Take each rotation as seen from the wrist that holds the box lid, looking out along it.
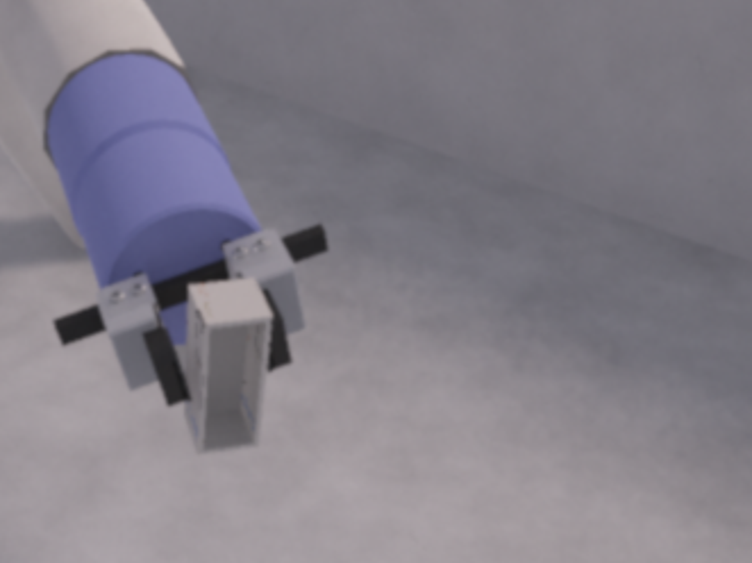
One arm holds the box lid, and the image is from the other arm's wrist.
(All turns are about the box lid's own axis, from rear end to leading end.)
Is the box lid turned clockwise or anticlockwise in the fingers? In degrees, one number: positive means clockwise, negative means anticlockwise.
-15.2

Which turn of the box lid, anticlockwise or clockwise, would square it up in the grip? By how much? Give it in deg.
15.2° clockwise
